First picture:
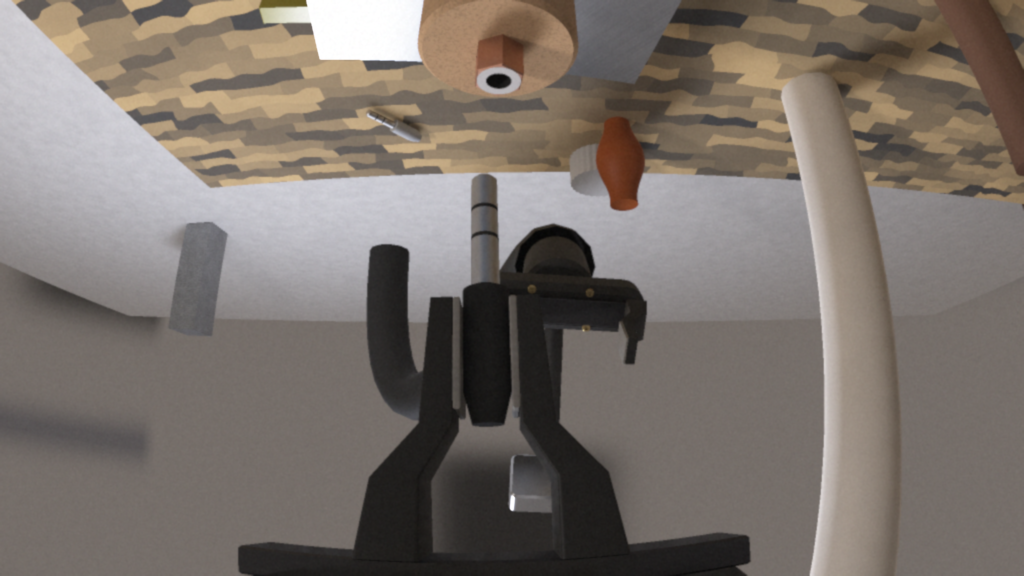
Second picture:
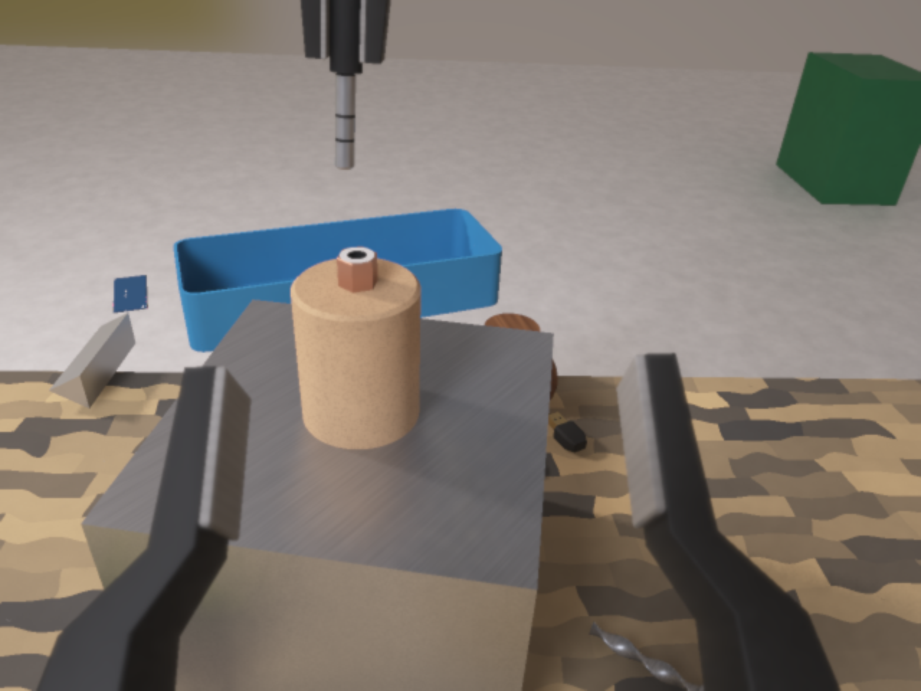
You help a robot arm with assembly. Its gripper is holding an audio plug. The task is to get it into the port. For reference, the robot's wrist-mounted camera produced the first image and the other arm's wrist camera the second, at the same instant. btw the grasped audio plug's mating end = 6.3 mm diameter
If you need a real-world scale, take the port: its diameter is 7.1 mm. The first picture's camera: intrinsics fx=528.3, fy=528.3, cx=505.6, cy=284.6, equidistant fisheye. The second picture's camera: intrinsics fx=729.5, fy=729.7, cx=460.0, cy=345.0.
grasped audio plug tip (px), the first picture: (484, 178)
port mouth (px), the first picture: (498, 81)
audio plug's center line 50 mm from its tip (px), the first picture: (487, 380)
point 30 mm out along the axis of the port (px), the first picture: (496, 175)
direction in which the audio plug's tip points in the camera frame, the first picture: [-0.03, -0.92, 0.39]
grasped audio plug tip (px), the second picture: (344, 168)
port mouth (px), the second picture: (357, 255)
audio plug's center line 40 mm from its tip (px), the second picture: (346, 36)
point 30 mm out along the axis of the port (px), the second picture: (353, 172)
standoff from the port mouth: 31.1 mm
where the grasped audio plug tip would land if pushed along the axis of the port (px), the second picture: (348, 253)
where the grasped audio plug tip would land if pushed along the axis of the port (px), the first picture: (487, 79)
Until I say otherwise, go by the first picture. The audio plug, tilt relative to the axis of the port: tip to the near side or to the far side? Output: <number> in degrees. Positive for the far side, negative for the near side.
6.8
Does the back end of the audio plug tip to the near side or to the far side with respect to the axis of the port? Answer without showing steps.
near side
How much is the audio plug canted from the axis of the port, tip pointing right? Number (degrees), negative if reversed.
-2.1
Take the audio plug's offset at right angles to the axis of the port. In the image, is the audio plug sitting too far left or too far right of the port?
Left
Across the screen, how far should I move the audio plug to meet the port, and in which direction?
3.1 mm to the right
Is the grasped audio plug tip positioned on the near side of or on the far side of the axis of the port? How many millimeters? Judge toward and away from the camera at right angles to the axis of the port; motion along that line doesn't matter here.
near side, 0.5 mm
